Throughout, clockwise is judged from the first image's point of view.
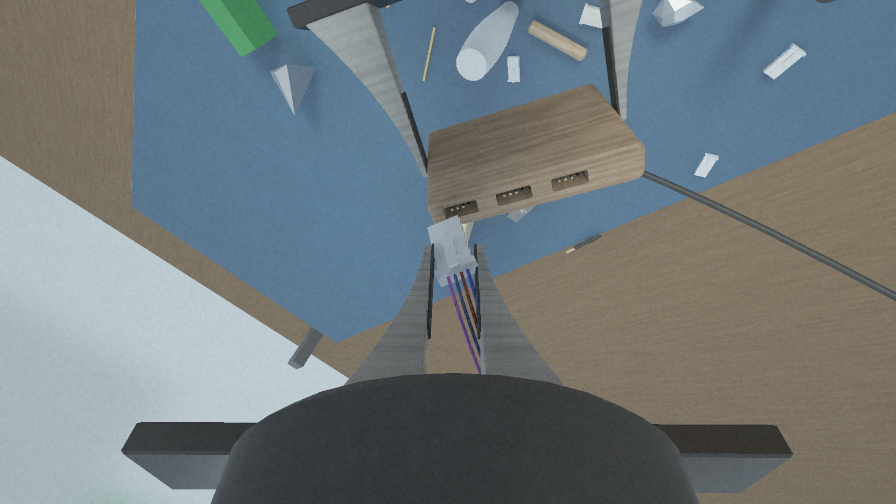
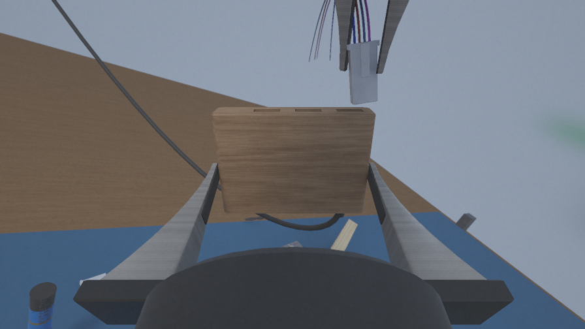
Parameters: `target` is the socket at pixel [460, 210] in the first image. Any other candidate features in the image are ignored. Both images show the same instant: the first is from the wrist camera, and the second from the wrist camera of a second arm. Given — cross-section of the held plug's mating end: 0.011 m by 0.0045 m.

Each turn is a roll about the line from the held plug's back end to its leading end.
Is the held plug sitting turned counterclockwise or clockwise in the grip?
Counterclockwise
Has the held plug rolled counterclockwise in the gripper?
Yes
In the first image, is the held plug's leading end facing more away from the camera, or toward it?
Away
